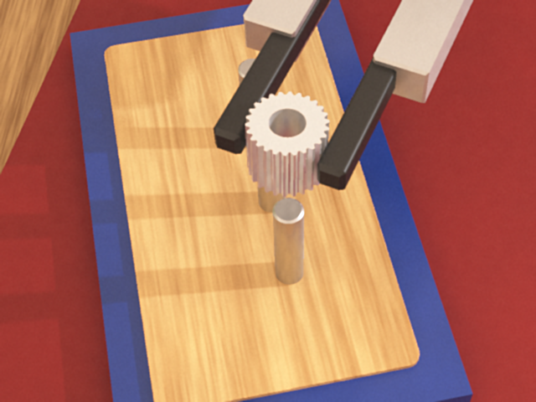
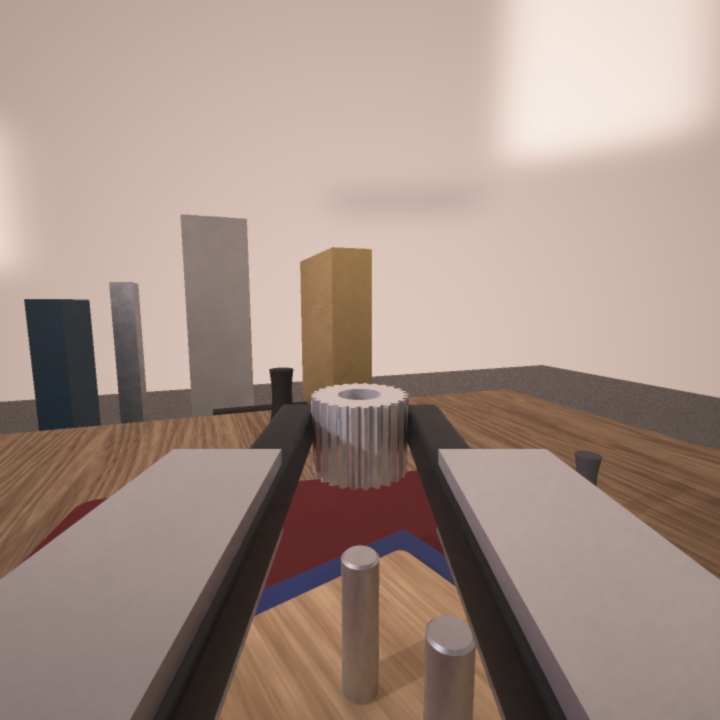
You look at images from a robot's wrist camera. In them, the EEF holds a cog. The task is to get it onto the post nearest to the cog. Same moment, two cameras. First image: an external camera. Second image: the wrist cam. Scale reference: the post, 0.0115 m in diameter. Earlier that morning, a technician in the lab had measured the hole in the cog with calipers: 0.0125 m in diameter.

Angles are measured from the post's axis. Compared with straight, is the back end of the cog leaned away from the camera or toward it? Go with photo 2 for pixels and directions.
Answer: Toward the camera
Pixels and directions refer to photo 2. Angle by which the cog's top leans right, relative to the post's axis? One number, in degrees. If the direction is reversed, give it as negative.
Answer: 0
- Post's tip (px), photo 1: (288, 209)
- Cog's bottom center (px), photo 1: (287, 165)
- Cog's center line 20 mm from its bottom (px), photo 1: (287, 127)
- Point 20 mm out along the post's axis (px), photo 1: (287, 177)
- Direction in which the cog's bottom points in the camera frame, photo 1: [0.01, 0.59, 0.81]
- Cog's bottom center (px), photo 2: (360, 467)
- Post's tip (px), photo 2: (360, 555)
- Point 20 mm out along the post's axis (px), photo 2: (360, 492)
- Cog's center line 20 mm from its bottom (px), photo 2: (359, 401)
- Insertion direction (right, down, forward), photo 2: [0.00, 0.99, 0.14]
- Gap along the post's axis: 27.5 mm
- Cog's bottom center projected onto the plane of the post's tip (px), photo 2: (360, 554)
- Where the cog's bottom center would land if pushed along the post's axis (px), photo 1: (287, 210)
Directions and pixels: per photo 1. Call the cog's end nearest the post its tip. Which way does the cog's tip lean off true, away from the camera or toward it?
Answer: Toward
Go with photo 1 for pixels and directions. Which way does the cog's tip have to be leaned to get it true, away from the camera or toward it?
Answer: Away
